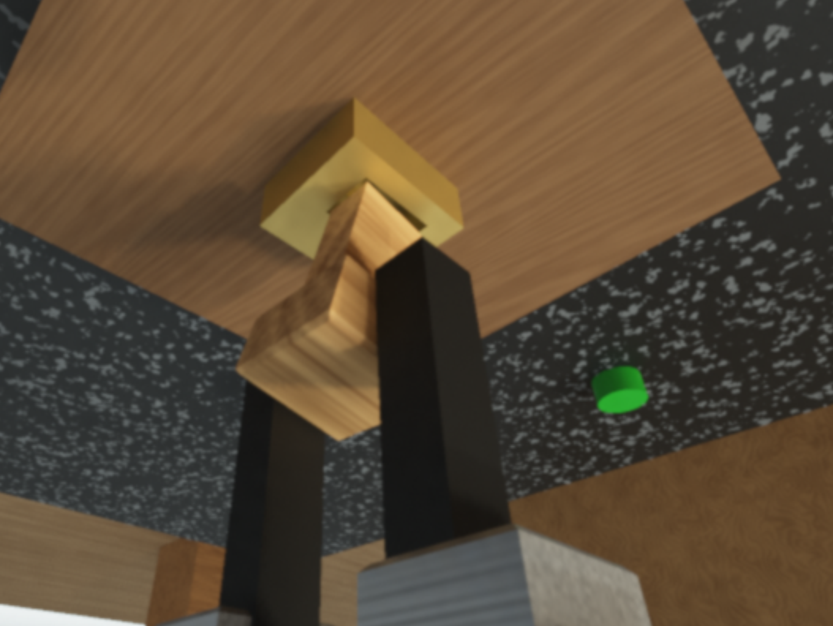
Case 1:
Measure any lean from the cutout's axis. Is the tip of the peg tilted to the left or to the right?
The tip is tilted to the right.
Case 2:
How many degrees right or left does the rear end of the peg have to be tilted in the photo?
11° right.
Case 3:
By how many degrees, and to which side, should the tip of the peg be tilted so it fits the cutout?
11° to the left
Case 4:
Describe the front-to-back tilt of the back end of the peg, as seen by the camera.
Leaning toward the camera
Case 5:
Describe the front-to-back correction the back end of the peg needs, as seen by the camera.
Leaning away from the camera
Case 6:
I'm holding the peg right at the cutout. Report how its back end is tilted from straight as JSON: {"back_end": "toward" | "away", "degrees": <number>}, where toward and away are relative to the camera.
{"back_end": "toward", "degrees": 6}
